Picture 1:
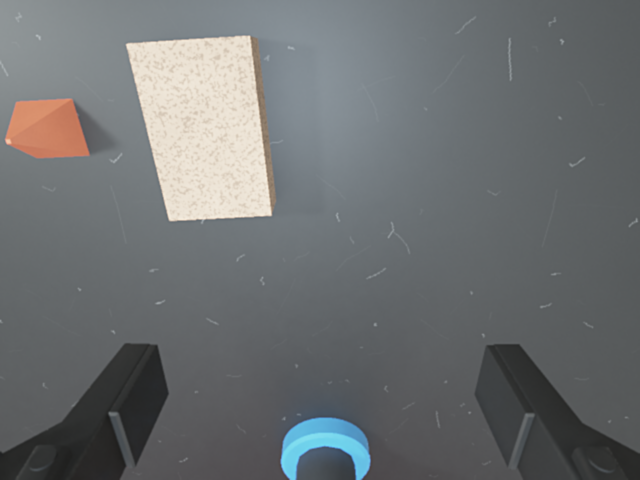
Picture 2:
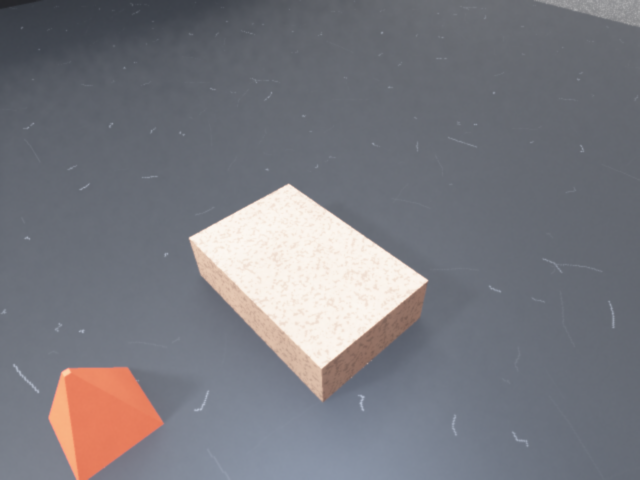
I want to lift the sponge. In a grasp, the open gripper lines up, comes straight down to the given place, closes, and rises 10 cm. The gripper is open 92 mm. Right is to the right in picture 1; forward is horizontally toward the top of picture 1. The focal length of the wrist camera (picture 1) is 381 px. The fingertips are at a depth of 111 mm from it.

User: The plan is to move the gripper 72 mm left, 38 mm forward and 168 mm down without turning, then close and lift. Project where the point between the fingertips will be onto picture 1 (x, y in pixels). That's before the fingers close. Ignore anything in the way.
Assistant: [209, 133]

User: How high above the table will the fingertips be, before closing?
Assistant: 18 mm

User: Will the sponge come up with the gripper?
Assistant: Yes.
